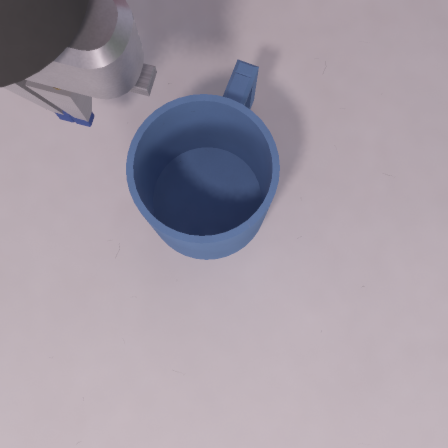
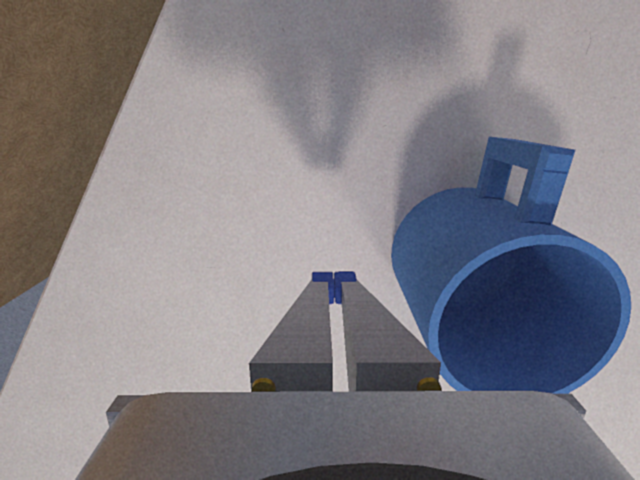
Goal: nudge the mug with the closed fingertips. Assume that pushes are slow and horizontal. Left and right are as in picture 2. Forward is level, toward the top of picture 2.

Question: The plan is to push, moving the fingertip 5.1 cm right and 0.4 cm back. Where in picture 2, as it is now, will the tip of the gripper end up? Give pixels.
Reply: [458, 288]

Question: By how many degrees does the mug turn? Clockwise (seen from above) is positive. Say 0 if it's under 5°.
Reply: 0

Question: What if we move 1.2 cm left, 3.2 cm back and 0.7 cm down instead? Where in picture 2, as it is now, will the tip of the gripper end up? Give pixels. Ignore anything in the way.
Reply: [305, 336]

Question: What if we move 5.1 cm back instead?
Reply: [332, 381]

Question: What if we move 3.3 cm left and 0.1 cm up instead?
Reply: [251, 280]

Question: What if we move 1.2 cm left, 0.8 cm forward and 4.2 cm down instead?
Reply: [306, 227]

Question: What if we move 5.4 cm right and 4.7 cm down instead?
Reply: [433, 239]

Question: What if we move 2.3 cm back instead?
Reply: [332, 329]

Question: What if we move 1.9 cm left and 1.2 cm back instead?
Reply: [287, 305]
